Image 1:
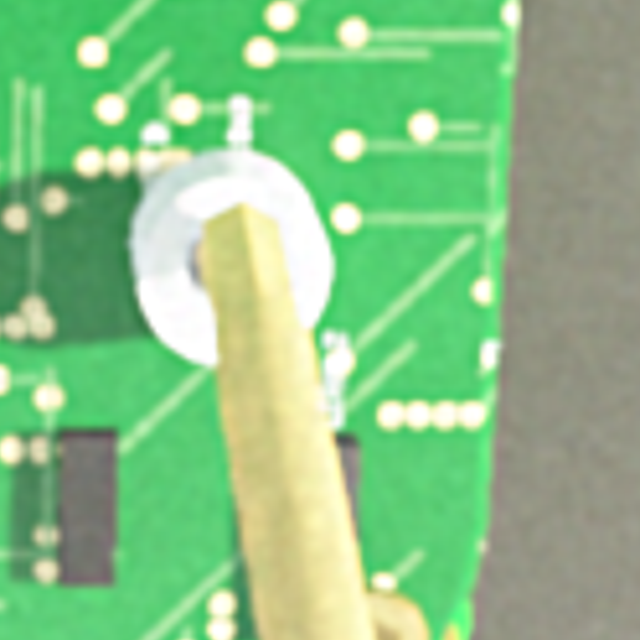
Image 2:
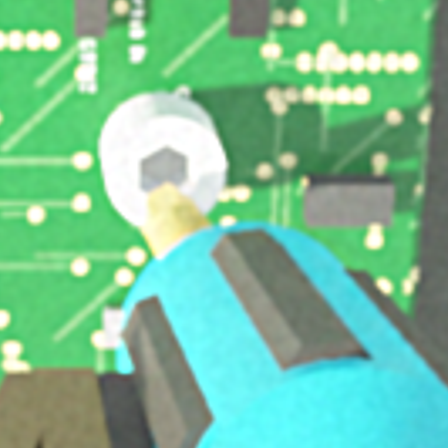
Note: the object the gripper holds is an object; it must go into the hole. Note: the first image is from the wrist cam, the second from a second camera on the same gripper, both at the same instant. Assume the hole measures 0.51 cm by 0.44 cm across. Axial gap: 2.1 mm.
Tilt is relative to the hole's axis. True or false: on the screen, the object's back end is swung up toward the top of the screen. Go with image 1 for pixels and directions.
False
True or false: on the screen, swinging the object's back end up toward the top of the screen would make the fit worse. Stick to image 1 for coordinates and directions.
False
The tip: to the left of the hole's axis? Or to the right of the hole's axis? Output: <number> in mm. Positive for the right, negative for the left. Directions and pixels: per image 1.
0.0
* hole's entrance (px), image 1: (234, 272)
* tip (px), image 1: (239, 236)
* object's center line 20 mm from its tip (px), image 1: (280, 449)
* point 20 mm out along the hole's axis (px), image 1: (275, 389)
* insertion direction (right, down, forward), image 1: [0.00, -0.37, 0.93]
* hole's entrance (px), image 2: (166, 174)
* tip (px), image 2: (167, 211)
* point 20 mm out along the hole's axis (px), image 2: (191, 276)
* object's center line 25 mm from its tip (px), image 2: (200, 268)
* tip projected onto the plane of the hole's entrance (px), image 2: (165, 201)
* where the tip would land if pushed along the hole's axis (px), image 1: (235, 225)
